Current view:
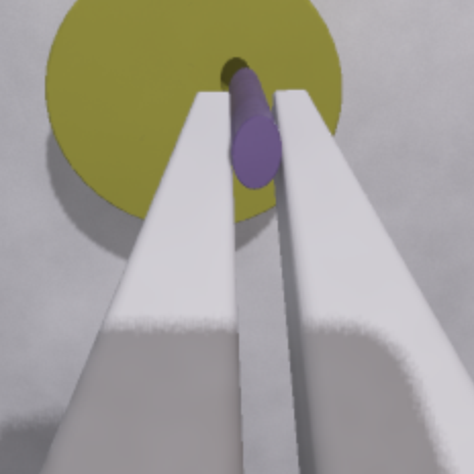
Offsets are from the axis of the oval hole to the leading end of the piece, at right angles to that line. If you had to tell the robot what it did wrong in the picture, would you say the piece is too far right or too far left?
I'd say it's too far right.

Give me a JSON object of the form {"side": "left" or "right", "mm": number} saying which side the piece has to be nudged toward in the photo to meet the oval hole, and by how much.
{"side": "left", "mm": 1.8}

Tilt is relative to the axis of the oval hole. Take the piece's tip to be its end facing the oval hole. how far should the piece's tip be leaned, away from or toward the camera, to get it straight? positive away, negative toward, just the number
-10°

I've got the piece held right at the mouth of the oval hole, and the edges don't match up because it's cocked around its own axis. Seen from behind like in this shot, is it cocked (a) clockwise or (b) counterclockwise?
a

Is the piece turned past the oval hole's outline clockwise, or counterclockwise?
clockwise

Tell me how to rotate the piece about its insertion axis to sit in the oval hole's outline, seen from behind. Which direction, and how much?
Counterclockwise, 6 degrees

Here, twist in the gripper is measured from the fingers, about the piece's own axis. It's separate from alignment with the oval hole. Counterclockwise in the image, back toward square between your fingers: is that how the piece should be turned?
Yes

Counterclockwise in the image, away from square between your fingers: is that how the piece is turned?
No

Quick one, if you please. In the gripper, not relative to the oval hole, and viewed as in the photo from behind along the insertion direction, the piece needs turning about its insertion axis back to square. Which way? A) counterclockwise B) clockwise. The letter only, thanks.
A
